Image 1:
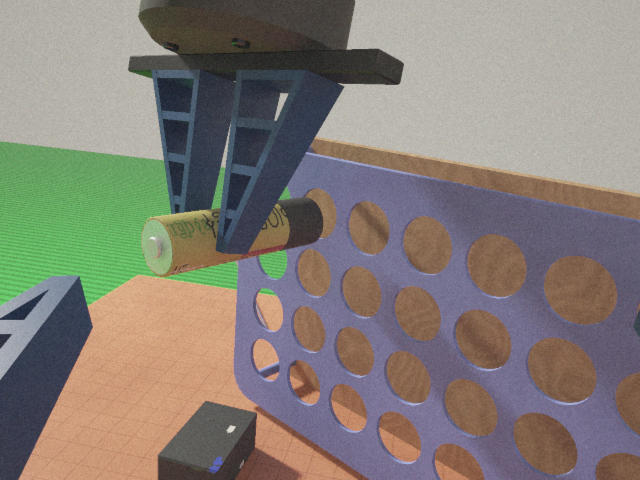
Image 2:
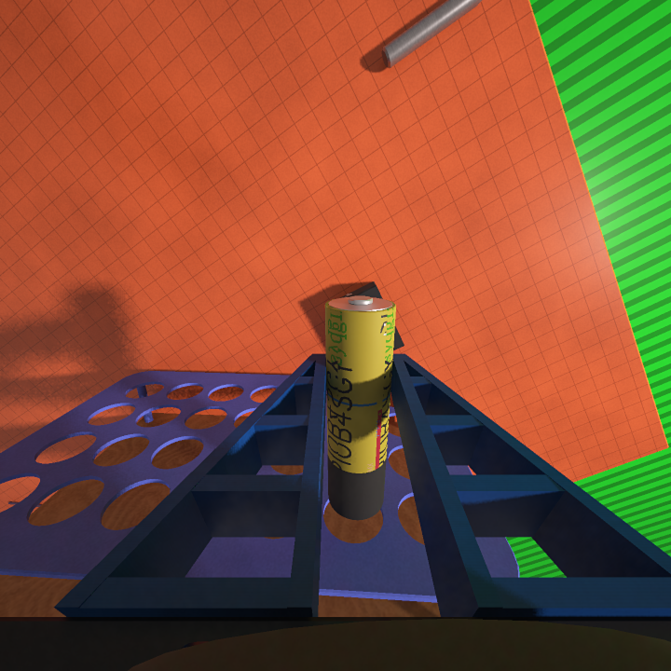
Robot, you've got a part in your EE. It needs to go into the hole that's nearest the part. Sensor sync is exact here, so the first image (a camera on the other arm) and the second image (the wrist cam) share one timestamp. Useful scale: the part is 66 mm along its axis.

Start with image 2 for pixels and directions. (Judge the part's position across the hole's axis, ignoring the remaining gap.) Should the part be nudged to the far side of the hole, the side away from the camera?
No
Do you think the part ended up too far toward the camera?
No
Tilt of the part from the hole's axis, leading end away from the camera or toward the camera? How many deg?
0°
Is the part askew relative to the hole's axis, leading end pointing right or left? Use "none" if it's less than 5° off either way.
none
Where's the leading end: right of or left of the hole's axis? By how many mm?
right, 0.6 mm
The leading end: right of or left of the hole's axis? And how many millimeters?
right, 0.6 mm
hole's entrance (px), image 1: (317, 213)
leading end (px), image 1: (306, 220)
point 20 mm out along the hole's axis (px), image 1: (279, 219)
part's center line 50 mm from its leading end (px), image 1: (198, 239)
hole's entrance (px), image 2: (353, 513)
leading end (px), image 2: (355, 495)
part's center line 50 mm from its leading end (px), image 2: (359, 356)
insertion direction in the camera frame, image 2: [-0.01, 0.95, 0.32]
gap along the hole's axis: 5.2 mm
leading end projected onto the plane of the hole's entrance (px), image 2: (355, 507)
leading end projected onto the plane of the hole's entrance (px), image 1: (315, 218)
